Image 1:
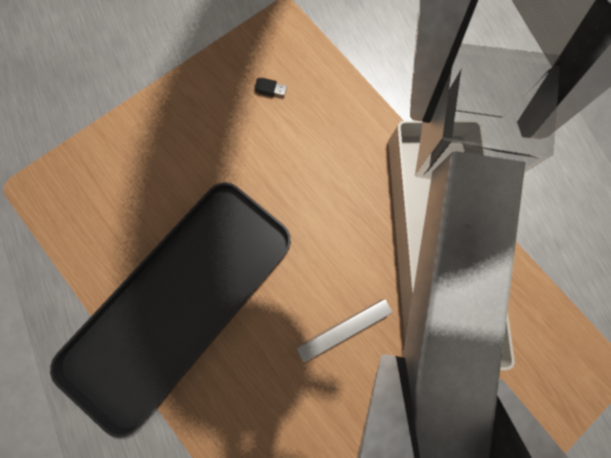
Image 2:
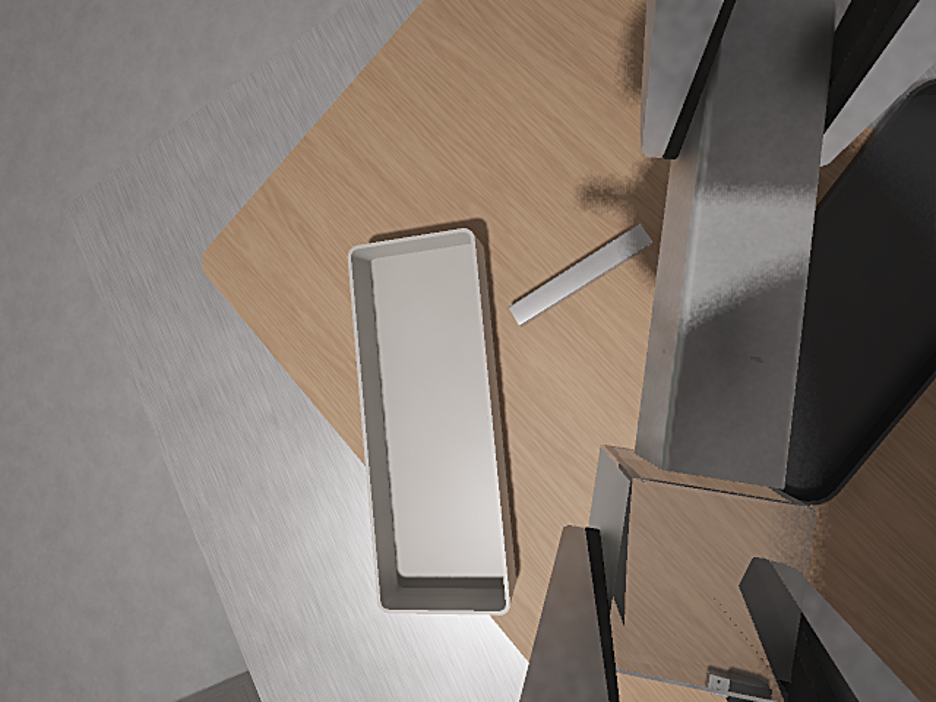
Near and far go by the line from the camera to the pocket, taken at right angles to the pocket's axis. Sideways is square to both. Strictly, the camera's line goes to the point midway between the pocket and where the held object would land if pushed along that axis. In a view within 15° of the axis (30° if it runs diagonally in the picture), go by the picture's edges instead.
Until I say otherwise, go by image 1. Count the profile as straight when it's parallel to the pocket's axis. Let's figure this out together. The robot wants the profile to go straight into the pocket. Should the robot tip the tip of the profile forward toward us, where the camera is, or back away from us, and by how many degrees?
Back away from us, 4 degrees.
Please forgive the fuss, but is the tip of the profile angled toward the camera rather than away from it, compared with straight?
Yes
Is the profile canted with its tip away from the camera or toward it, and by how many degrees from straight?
Tip toward the camera, 4°
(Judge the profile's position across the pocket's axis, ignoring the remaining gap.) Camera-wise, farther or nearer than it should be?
Nearer
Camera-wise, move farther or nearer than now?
Farther
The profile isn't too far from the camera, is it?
No, it isn't.
